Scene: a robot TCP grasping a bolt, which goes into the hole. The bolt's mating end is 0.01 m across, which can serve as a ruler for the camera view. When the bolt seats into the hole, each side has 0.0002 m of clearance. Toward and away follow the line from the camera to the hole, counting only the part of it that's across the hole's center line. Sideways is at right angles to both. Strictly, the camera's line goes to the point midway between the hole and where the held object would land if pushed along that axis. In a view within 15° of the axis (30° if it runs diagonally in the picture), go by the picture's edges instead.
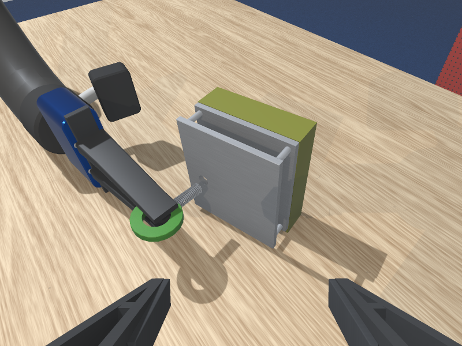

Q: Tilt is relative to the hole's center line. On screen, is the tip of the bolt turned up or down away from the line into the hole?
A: down
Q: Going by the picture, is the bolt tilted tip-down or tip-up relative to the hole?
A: tip-down
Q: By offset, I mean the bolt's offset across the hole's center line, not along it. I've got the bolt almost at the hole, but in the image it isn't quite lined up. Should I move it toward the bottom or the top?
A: top
